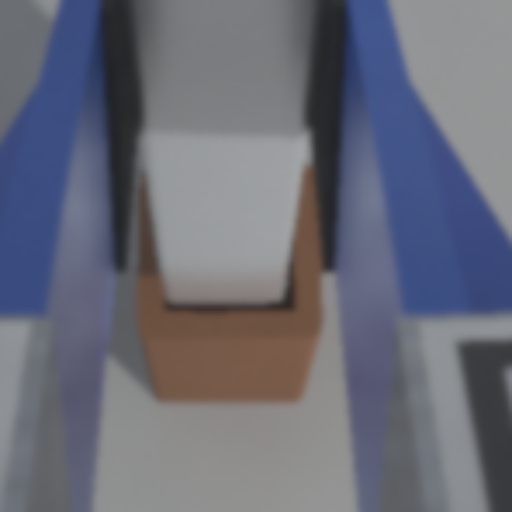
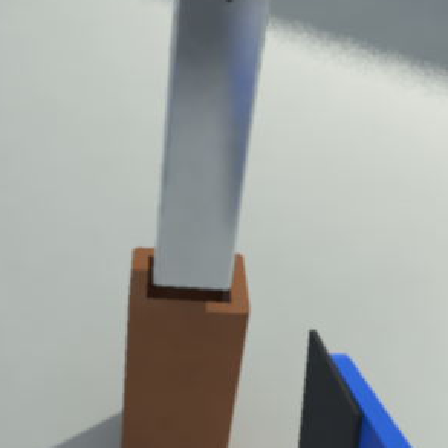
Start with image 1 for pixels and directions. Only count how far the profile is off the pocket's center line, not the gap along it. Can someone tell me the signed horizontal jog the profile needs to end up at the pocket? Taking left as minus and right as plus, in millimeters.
+0.8 mm

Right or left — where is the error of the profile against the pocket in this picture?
Left
